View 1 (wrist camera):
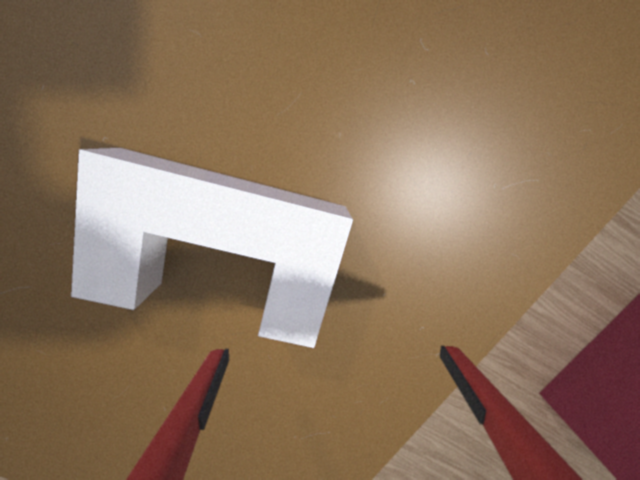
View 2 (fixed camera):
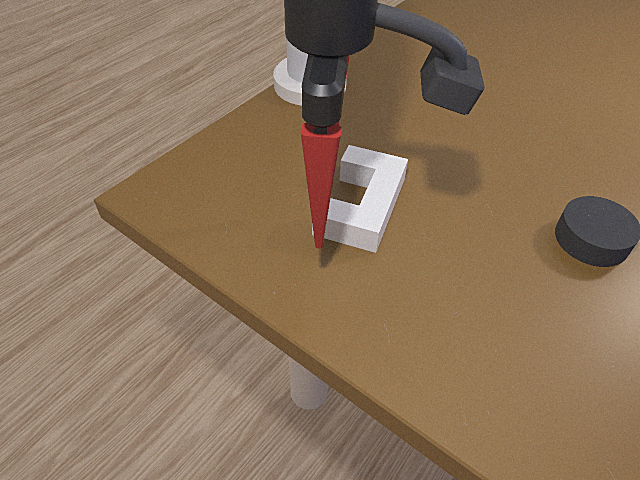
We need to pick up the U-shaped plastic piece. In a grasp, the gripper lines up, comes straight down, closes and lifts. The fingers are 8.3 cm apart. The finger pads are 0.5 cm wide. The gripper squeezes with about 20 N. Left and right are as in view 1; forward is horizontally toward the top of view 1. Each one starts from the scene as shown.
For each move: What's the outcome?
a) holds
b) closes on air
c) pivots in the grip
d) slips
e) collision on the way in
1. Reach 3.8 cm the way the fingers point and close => a
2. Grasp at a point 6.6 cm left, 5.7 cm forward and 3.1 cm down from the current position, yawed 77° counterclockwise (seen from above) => a
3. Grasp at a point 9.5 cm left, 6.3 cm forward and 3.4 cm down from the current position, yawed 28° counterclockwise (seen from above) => d
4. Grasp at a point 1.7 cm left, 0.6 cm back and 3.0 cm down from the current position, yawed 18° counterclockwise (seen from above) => d
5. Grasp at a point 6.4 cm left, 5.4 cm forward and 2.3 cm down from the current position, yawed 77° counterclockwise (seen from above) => a
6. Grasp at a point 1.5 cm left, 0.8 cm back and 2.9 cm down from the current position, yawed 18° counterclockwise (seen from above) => d
